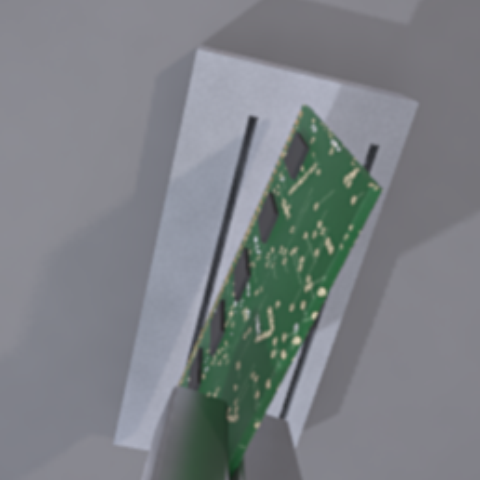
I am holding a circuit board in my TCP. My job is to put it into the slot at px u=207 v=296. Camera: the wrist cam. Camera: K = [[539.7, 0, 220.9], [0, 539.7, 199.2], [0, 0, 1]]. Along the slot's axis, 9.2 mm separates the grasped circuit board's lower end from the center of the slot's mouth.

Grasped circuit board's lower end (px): [222, 290]
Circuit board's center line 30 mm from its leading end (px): [223, 366]
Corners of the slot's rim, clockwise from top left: [247, 123], [256, 125], [175, 435], [168, 433]
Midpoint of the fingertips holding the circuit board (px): [221, 427]
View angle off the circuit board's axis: 29.3 degrees
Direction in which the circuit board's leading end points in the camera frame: [0.00, -0.34, 0.94]
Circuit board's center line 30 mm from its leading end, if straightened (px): [223, 366]
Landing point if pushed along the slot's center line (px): [222, 273]

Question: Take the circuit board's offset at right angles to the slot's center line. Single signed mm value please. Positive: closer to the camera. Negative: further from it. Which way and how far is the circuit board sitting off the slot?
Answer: 7

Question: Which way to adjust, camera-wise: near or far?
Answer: Far.

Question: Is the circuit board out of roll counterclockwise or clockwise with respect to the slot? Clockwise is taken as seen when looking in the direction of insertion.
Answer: Clockwise

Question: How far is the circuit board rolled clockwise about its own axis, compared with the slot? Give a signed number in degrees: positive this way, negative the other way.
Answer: 8.4

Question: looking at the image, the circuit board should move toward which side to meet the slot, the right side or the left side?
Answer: the left side

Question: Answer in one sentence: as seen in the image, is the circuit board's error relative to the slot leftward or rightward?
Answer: Its error is rightward.

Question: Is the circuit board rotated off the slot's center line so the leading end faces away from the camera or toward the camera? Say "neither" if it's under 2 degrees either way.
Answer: neither

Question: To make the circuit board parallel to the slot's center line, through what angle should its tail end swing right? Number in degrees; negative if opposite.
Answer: 0.0
